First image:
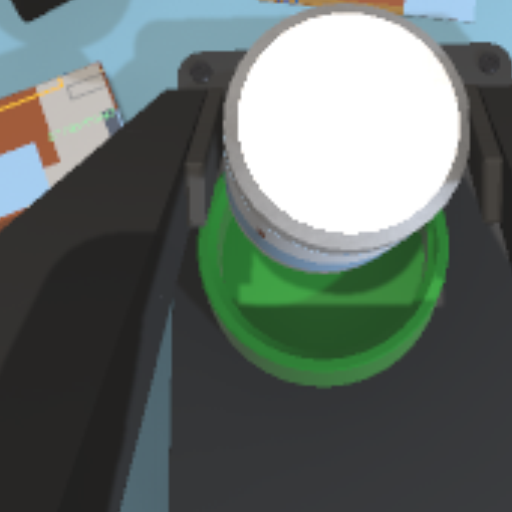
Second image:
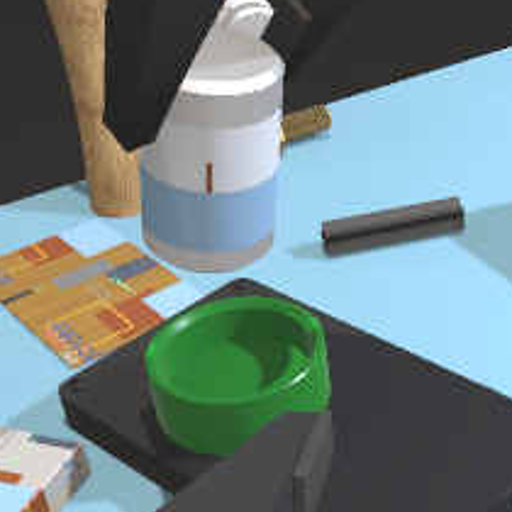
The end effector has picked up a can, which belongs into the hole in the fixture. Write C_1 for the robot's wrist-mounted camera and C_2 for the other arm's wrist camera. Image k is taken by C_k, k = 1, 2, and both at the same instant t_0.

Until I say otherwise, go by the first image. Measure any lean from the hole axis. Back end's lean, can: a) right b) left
a
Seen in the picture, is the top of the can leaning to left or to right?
right
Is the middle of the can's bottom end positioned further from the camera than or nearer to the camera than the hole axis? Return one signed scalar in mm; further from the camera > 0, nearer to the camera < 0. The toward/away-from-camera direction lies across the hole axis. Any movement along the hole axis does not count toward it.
+3
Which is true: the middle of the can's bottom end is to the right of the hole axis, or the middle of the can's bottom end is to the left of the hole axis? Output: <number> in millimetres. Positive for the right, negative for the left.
0
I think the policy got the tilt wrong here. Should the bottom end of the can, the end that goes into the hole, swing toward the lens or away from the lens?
toward
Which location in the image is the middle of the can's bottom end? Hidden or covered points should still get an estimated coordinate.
(321, 175)
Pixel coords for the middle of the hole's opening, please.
(322, 241)
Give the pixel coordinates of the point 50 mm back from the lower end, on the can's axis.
(347, 124)
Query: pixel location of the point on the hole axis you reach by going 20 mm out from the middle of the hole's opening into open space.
(322, 213)
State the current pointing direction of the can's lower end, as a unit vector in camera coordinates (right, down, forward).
[-0.07, 0.30, 0.95]
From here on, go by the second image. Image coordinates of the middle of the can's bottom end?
(209, 239)
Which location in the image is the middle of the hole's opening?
(235, 345)
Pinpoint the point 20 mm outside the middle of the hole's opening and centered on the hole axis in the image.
(224, 287)
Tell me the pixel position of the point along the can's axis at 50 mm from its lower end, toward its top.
(210, 65)
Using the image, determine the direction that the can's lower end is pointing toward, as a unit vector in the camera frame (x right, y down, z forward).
[-0.15, 0.78, 0.61]
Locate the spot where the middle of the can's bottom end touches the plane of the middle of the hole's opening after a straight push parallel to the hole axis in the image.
(228, 342)
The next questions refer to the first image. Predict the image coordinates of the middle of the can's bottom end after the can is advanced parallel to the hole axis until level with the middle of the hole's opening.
(321, 227)
